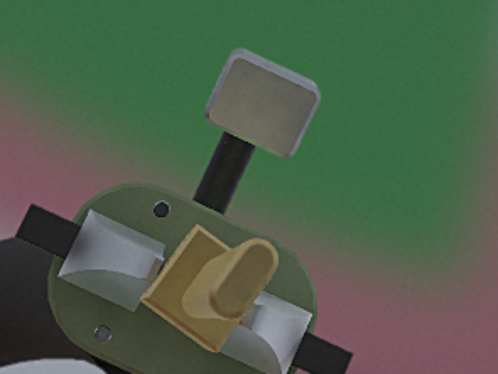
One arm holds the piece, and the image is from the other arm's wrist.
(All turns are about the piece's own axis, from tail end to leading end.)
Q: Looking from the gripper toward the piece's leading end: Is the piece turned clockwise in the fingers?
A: No
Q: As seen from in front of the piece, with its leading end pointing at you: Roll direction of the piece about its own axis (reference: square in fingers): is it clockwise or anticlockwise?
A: Clockwise
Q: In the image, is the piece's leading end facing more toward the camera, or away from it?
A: Toward
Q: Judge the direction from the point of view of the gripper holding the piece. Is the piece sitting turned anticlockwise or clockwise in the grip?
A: Anticlockwise
